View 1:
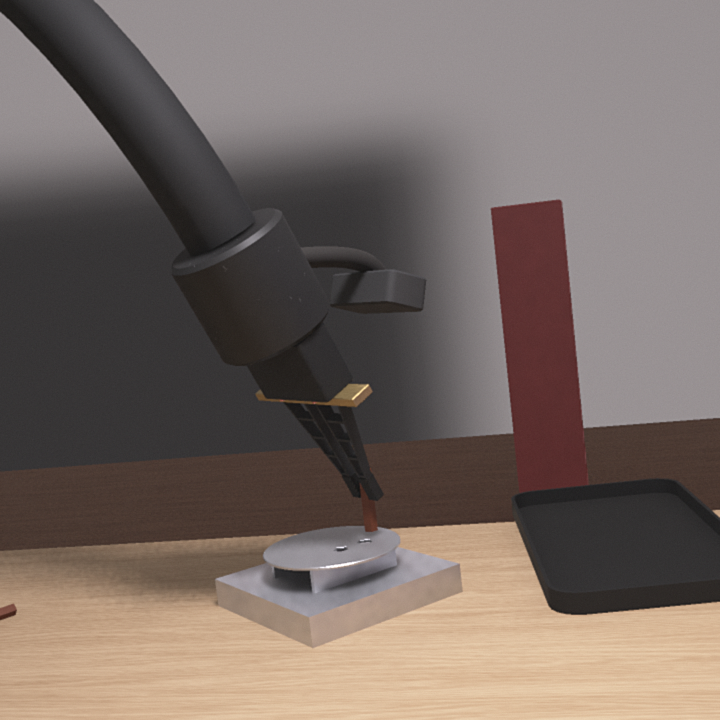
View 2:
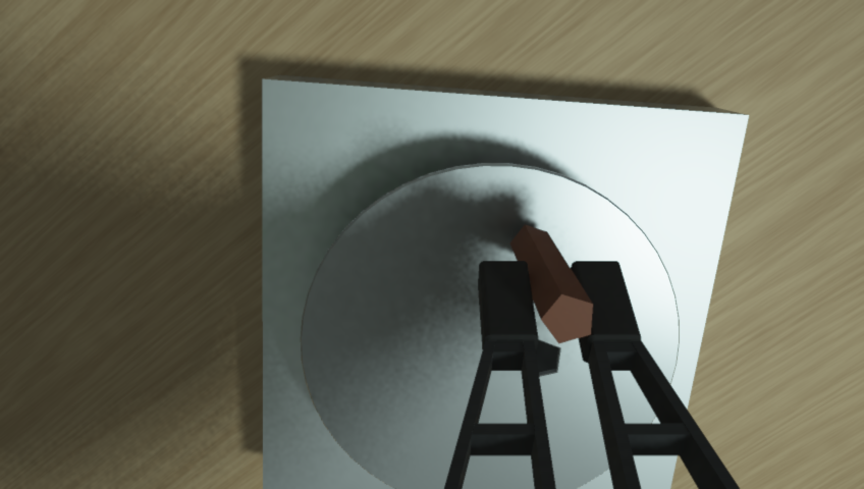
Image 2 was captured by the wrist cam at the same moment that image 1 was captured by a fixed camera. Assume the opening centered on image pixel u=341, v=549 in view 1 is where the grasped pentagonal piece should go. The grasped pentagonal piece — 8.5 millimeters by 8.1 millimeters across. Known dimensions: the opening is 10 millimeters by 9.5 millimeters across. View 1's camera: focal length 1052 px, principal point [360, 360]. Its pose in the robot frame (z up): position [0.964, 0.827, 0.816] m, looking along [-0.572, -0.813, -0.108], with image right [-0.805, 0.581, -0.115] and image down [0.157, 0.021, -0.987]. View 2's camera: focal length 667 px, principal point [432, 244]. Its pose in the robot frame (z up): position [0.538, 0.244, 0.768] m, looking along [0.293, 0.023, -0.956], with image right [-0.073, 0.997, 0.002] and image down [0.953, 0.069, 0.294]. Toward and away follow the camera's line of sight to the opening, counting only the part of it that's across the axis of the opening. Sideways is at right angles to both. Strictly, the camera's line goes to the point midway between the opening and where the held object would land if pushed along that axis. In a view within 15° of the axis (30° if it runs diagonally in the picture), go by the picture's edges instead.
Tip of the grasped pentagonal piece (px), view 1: [371, 530]
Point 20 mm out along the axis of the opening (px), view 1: [337, 518]
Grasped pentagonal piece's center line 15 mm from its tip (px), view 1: [368, 508]
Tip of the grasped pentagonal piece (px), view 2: [530, 243]
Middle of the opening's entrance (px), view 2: [540, 359]
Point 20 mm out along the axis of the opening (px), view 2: [555, 403]
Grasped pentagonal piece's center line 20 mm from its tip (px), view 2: [545, 273]
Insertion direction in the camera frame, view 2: [0.00, -0.29, 0.96]
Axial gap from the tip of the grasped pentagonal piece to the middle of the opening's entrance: 3.8 mm
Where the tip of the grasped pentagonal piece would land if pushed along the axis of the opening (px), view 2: [527, 238]
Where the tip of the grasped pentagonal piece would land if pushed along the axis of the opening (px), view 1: [372, 535]

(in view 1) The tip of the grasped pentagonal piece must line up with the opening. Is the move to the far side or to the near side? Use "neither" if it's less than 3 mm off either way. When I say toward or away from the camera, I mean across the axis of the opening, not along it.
Near side

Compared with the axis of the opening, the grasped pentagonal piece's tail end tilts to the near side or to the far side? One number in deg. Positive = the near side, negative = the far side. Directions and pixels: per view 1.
0

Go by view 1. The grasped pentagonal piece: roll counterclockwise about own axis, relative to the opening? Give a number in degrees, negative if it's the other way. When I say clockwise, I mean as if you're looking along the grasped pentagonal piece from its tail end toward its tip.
4

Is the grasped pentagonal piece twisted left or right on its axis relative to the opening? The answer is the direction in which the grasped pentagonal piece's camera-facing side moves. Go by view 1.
Right

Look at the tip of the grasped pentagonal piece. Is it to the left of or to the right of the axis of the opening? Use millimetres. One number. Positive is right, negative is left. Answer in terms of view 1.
20.9

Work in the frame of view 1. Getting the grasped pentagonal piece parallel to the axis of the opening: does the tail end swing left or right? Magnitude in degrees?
0°
